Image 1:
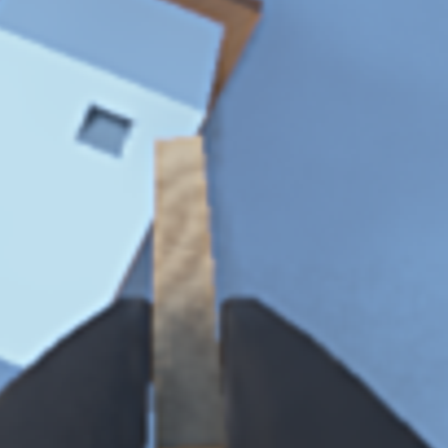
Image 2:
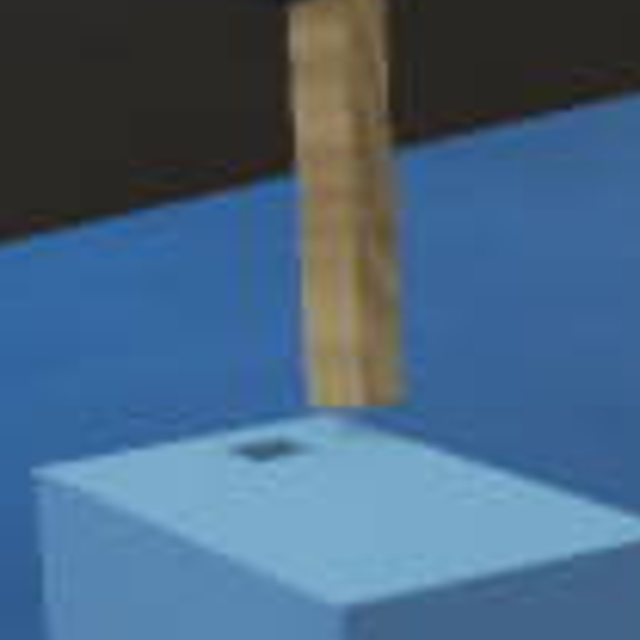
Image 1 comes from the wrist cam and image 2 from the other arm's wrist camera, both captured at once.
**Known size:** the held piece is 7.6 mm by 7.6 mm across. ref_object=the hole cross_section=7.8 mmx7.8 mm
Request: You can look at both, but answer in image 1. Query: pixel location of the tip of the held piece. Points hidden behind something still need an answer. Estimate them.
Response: x=177, y=157

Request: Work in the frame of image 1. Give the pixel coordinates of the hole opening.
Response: x=105, y=132

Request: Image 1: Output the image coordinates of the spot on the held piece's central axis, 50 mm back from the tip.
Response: x=185, y=345

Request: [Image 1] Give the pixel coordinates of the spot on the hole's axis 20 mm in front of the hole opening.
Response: x=81, y=202

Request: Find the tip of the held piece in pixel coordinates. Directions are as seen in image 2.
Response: x=355, y=407

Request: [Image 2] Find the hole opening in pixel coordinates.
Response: x=273, y=448

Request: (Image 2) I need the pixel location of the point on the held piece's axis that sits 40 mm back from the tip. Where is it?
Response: x=338, y=50

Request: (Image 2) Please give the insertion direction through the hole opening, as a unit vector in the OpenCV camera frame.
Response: [0.07, 0.99, 0.15]

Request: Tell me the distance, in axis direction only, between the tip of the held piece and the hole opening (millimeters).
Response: 2.3 mm

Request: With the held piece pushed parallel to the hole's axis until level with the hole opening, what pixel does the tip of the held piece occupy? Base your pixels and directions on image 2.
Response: x=356, y=427

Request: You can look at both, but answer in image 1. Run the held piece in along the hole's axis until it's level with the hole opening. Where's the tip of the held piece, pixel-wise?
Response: x=179, y=149

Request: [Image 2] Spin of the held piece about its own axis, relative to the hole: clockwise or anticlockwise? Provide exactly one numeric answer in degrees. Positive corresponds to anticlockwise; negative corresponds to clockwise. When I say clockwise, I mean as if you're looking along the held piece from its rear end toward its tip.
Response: 23.9

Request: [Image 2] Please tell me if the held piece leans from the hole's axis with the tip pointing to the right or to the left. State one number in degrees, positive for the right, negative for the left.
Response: -1.0

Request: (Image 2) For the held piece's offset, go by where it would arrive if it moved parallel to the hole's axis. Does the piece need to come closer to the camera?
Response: Yes.

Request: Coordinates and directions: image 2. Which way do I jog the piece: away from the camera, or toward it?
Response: toward

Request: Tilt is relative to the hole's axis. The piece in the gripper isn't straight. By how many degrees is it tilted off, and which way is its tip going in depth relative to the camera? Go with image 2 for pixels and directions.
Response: 9.5°, tip toward the camera
